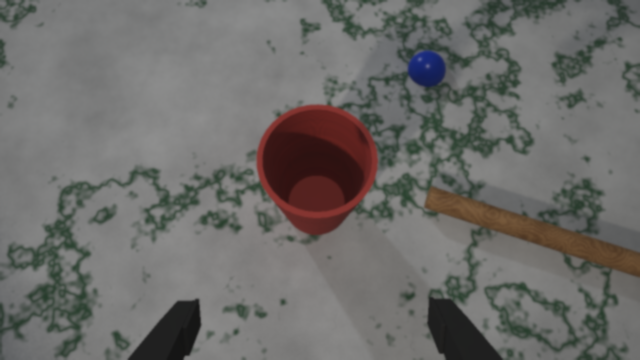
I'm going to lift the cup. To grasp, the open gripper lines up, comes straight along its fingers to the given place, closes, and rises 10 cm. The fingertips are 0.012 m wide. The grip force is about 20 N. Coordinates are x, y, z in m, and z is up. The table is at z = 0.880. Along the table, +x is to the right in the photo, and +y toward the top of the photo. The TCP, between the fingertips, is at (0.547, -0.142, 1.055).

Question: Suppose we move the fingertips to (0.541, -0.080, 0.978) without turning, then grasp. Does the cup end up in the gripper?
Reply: No

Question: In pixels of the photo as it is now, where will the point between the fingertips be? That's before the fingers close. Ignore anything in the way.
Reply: (305, 205)

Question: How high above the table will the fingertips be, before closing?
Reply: 0.098 m

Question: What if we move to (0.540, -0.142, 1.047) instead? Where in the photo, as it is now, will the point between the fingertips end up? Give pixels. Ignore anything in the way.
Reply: (296, 312)

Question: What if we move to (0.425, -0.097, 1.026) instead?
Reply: (53, 212)

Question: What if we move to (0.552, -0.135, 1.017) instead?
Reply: (325, 298)

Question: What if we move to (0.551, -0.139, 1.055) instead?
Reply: (324, 301)
